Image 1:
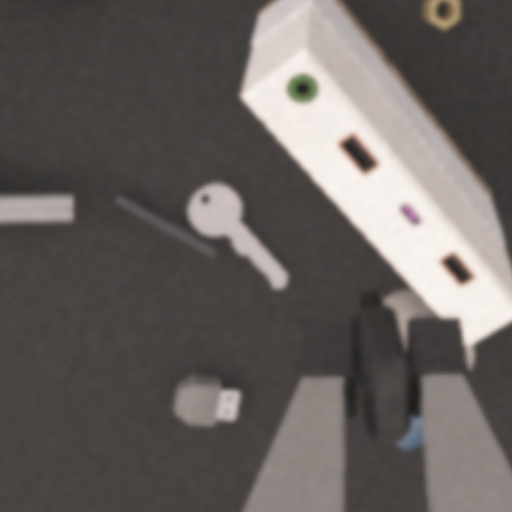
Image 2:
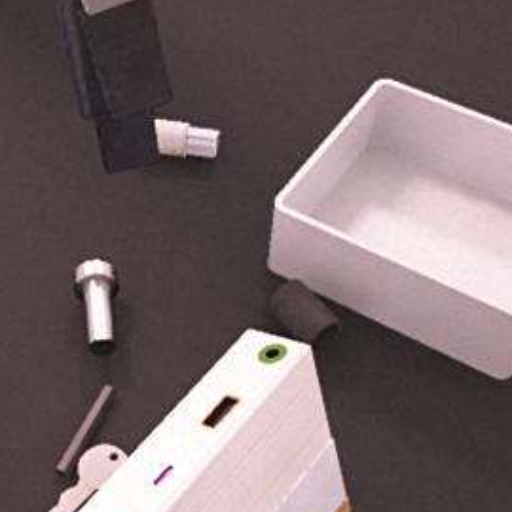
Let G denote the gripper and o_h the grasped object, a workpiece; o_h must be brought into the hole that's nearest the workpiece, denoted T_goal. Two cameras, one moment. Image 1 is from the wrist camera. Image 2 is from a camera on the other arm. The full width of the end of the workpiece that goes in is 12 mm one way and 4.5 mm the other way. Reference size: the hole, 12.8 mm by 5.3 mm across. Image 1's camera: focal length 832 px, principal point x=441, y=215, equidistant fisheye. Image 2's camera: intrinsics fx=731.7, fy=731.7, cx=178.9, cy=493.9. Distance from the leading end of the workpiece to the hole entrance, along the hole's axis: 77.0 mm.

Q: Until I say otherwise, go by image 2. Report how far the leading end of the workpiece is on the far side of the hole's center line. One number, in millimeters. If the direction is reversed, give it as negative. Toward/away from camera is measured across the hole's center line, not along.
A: -0.3
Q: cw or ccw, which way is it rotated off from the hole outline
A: cw
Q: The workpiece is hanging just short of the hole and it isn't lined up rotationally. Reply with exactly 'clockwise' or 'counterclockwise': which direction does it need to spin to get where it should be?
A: counterclockwise
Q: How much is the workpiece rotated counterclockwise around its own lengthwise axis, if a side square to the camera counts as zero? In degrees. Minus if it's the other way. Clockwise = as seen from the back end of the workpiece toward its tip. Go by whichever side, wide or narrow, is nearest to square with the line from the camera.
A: 7
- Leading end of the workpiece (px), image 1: x=371, y=315
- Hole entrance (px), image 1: x=358, y=154
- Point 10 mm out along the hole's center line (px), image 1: x=359, y=170
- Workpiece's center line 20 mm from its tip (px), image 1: x=380, y=362
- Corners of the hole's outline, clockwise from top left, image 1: x=338, y=144, x=353, y=134, x=378, y=164, x=364, y=174
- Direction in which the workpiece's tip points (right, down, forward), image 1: [-0.16, -0.36, 0.92]
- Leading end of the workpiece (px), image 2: x=132, y=164
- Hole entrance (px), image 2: x=220, y=412
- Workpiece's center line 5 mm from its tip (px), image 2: x=128, y=141
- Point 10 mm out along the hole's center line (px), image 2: x=210, y=387
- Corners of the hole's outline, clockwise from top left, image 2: x=226, y=395, x=239, y=400, x=213, y=429, x=200, y=424
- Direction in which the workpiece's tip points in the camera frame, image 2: [0.11, 0.65, 0.75]
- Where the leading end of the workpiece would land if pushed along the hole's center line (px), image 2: x=223, y=411
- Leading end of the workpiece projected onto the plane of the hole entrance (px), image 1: x=360, y=151
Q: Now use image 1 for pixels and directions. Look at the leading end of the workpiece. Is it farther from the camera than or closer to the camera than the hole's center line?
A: Closer
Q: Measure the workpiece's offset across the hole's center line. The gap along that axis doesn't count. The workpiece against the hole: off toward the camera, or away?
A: toward the camera
